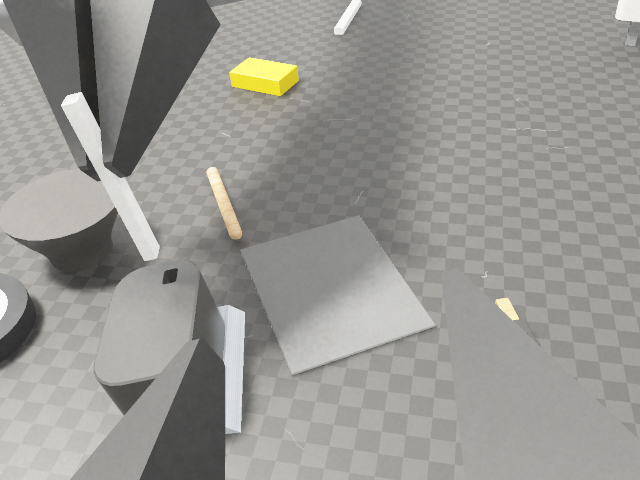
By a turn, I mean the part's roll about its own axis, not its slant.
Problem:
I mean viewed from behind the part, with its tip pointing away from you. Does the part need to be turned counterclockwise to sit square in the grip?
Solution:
no
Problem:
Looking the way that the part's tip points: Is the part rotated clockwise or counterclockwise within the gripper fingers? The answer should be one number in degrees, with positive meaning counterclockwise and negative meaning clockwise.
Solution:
7.5
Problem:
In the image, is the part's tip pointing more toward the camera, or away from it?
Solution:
away
